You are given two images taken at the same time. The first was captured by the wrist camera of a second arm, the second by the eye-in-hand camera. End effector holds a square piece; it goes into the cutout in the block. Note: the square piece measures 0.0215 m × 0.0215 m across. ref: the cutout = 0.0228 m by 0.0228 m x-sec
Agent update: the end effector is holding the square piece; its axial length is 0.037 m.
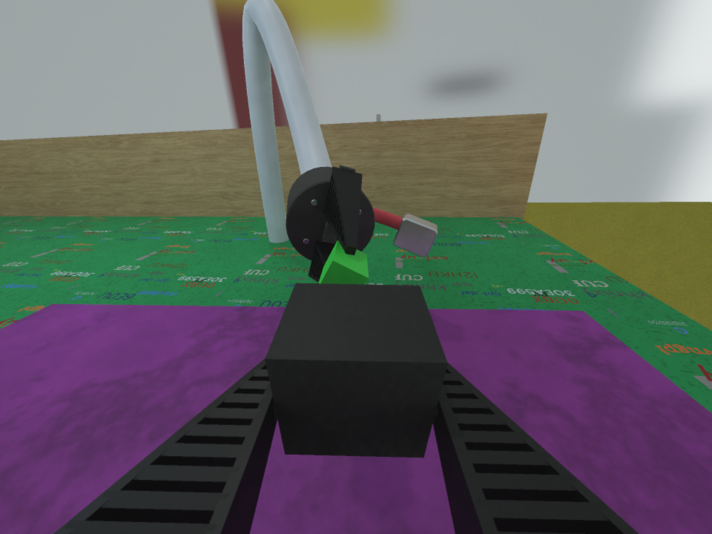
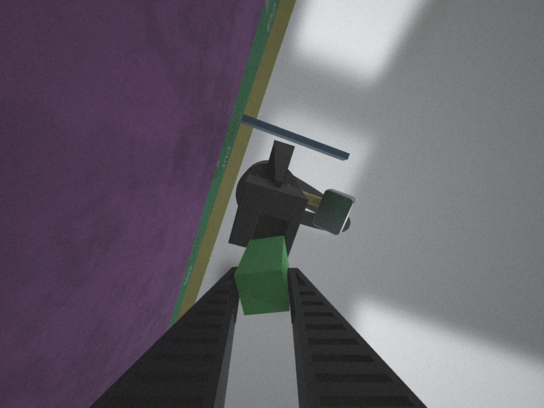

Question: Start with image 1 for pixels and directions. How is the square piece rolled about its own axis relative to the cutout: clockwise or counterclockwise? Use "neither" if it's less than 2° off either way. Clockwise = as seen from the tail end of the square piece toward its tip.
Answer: counterclockwise
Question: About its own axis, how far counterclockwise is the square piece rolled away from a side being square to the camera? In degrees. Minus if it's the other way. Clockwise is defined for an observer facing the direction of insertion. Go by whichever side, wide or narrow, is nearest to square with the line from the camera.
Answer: 20
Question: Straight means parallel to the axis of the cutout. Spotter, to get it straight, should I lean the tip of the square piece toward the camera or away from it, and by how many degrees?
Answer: Away from the camera, 6°
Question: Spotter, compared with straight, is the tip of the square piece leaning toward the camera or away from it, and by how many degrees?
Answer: Toward the camera, 6°
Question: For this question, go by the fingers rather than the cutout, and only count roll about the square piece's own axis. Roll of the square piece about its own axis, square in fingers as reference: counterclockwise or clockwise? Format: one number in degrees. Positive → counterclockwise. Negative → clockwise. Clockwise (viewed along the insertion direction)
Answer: 12
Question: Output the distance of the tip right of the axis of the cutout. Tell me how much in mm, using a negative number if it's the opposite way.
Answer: -2.5
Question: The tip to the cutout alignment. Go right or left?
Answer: right
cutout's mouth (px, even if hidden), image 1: (343, 320)
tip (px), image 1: (341, 285)
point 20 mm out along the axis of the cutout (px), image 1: (345, 295)
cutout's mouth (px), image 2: (270, 231)
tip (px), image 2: (269, 253)
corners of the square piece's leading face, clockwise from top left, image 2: (249, 240), (283, 235), (289, 266), (256, 270)
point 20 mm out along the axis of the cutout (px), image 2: (270, 243)
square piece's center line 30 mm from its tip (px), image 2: (264, 283)
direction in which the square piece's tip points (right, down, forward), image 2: [0.08, -0.25, 0.97]
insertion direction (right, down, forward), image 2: [-0.02, -0.27, 0.96]
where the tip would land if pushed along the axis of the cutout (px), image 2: (269, 234)
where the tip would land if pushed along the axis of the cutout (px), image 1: (337, 320)
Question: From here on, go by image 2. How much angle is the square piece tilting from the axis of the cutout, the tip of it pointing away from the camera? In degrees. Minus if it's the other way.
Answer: 1
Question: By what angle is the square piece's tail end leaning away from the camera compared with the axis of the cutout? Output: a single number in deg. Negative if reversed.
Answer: -1
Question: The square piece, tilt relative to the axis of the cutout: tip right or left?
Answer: right
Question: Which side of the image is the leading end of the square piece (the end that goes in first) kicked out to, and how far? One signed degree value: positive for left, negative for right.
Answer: -6°
